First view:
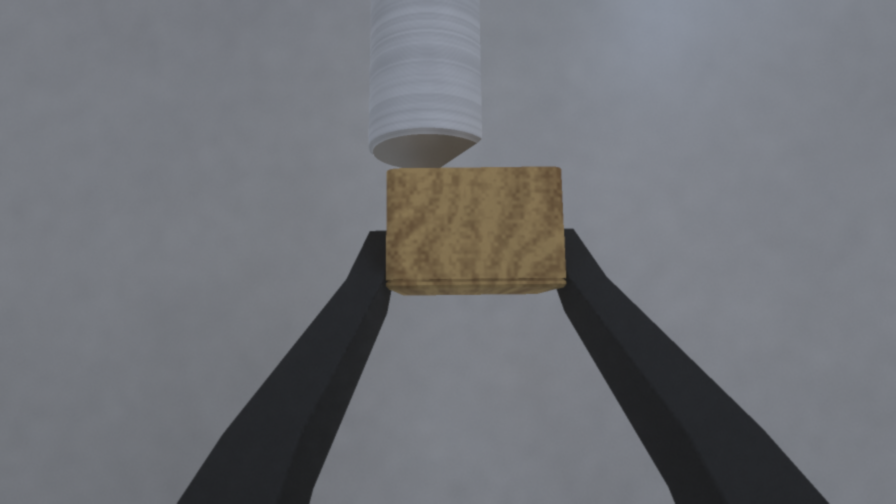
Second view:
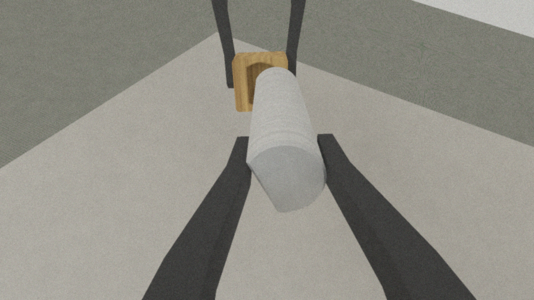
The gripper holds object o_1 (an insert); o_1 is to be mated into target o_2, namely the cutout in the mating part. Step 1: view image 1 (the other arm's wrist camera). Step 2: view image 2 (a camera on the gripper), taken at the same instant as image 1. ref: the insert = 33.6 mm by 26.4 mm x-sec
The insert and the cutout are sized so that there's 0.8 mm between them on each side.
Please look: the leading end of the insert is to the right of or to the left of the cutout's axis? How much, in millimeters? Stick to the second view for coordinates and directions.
right, 11.7 mm

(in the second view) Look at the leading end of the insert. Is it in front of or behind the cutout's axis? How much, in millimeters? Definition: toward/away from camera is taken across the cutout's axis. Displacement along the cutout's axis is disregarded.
in front, 0.2 mm

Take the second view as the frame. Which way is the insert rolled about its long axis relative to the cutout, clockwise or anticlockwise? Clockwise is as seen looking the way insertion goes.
anticlockwise

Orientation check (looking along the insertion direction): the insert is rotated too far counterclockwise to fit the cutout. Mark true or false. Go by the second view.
True

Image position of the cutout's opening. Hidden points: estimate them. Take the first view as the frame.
(471, 189)

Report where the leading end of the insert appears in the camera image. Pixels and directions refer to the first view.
(428, 153)

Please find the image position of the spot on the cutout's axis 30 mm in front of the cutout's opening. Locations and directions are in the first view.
(469, 86)

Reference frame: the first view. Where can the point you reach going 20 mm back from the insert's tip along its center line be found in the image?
(428, 86)

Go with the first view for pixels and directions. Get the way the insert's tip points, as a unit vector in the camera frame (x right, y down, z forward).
[0.01, 0.99, -0.16]

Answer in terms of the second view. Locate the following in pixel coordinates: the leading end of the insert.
(276, 88)

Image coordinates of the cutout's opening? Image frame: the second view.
(260, 85)

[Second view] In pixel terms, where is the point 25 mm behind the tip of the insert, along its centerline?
(277, 99)

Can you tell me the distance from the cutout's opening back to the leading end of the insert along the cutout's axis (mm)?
10.3 mm

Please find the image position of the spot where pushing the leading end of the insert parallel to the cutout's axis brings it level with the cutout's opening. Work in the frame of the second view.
(275, 85)

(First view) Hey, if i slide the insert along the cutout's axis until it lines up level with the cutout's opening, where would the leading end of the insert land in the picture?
(428, 189)

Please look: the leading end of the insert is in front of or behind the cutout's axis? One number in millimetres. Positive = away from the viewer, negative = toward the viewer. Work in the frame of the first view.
+0.1

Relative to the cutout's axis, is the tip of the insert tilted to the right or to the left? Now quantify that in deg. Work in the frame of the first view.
left, 0.1 degrees
